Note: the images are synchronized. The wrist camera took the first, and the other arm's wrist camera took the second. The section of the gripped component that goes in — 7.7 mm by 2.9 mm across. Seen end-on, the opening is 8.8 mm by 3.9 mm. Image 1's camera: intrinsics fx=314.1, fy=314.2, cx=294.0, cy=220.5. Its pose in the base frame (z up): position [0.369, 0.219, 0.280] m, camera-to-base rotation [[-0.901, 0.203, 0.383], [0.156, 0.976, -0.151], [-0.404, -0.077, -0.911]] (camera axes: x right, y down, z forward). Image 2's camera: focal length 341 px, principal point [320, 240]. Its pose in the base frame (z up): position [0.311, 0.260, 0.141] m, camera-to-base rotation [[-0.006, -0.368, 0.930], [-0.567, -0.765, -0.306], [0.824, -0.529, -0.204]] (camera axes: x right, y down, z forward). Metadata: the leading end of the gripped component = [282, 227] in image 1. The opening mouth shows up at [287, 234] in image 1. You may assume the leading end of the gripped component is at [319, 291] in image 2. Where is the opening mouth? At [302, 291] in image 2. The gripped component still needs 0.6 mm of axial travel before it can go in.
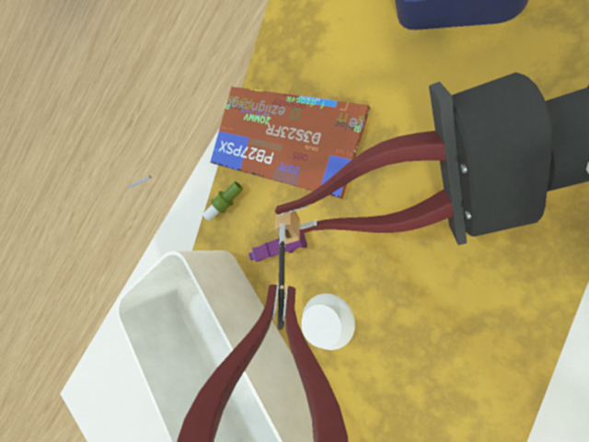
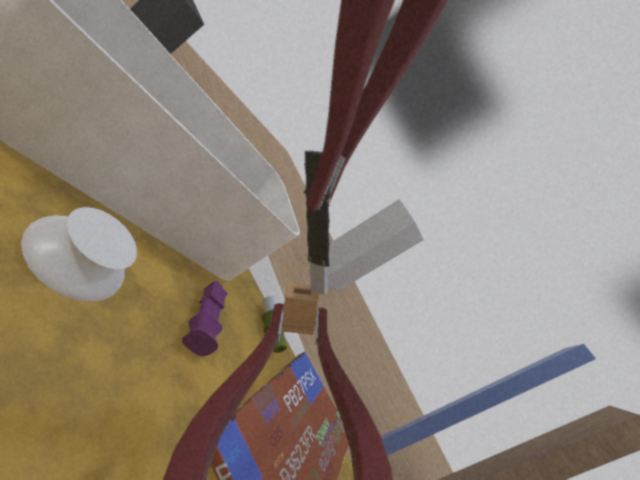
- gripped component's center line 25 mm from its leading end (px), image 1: [281, 257]
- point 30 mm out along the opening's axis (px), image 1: [284, 268]
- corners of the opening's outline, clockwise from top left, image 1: [281, 230], [287, 229], [292, 238], [287, 239]
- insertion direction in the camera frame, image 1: [0.03, -0.65, 0.76]
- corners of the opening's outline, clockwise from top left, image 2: [294, 287], [311, 289], [311, 294], [293, 292]
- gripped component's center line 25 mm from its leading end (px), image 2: [318, 247]
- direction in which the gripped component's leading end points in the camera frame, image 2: [0.01, 0.88, 0.48]
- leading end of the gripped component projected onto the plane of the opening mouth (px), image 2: [318, 292]
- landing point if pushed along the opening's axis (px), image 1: [282, 226]

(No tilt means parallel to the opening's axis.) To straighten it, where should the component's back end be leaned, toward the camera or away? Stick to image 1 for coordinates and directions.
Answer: It should be leaned toward the camera.

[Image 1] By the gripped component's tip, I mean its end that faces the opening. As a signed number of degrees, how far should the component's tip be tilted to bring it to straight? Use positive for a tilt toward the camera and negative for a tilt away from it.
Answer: -7°

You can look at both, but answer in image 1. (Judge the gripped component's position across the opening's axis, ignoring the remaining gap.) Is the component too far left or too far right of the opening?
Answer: left

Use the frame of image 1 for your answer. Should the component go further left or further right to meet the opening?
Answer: right

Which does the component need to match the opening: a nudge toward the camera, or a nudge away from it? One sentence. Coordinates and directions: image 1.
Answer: It needs a nudge away from the camera.

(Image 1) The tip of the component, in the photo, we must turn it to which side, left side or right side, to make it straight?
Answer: right

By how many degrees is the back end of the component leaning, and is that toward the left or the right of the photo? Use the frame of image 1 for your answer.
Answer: 3°, toward the right.

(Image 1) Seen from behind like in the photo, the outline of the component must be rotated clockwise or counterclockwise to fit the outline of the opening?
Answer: counterclockwise

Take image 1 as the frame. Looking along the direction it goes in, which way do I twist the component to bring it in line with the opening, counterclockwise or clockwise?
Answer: Twist it 29° counterclockwise.
